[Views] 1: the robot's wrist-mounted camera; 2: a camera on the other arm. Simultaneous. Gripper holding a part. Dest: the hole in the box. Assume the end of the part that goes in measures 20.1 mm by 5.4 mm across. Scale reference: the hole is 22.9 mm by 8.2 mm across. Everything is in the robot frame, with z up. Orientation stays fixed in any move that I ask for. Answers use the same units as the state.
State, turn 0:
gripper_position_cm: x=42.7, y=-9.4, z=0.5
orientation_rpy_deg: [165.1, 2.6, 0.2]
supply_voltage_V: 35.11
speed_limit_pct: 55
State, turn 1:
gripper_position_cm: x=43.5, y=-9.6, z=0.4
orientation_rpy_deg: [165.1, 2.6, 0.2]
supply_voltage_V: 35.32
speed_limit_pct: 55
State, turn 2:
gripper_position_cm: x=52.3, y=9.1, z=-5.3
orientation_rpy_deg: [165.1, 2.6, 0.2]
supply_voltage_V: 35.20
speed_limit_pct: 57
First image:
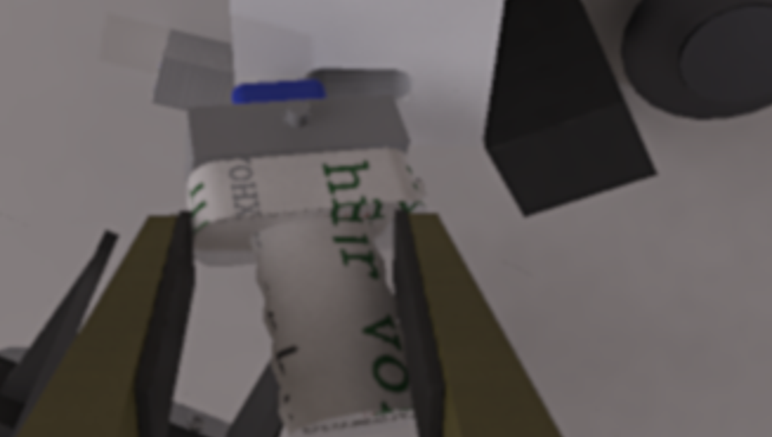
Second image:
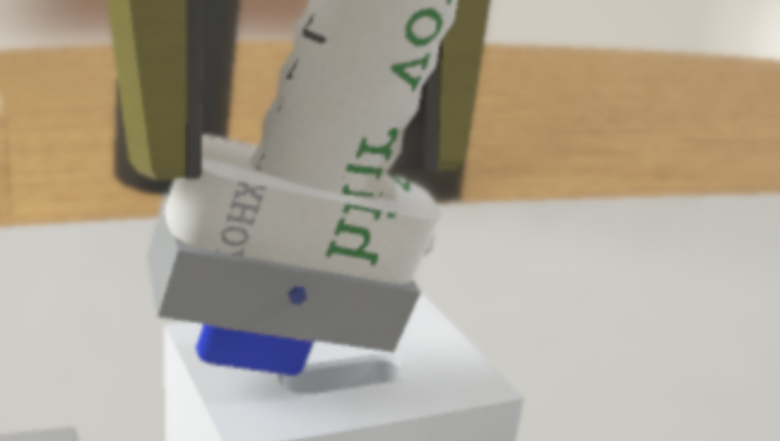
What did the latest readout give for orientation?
[165.1, 2.6, 0.2]

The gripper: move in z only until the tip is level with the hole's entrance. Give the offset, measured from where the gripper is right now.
x=0.0, y=0.0, z=-0.4

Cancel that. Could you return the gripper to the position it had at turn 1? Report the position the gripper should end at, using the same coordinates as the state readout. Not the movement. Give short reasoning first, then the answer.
Now at x=52.3, y=9.1, z=-5.3
Move by x=-8.8, y=-18.7, z=5.7
x: 52.3 - 8.8 = 43.5
y: 9.1 - 18.7 = -9.6
z: -5.3 + 5.7 = 0.4
=> x=43.5, y=-9.6, z=0.4
